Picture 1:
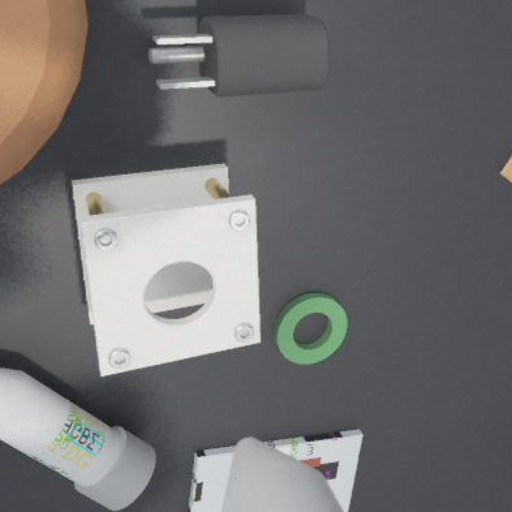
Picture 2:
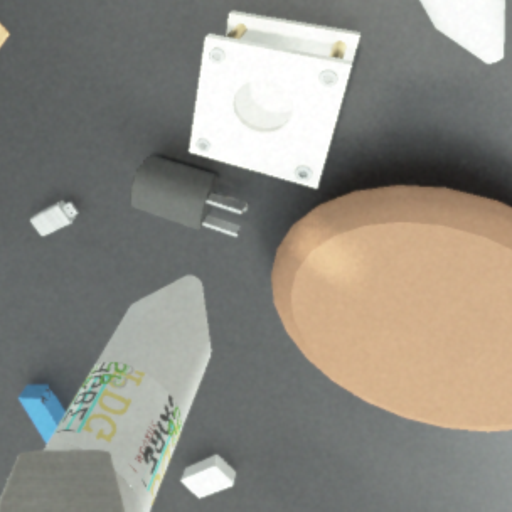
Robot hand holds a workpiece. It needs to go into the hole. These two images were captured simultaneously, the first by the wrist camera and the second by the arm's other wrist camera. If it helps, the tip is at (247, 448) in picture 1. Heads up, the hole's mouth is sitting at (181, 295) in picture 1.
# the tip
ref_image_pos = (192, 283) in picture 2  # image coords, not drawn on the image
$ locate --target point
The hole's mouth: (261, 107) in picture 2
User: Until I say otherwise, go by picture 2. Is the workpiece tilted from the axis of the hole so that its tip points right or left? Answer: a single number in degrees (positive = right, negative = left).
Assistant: 0
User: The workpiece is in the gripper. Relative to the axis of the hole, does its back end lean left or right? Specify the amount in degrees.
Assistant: 0 degrees
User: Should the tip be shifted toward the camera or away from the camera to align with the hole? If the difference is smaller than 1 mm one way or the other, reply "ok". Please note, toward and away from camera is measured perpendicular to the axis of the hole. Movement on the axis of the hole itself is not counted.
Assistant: toward
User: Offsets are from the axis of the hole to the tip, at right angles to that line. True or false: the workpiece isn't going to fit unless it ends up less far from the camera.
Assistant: True
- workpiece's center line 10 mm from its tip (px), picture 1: (262, 482)
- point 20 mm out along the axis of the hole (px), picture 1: (196, 327)
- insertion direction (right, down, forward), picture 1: [-0.42, -0.33, 0.85]
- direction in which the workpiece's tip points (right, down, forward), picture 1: [-0.42, -0.33, 0.85]
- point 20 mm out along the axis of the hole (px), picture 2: (247, 131)
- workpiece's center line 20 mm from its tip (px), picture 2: (163, 342)
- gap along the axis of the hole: 84.9 mm
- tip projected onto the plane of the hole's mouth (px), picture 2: (266, 133)
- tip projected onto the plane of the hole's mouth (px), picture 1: (165, 266)
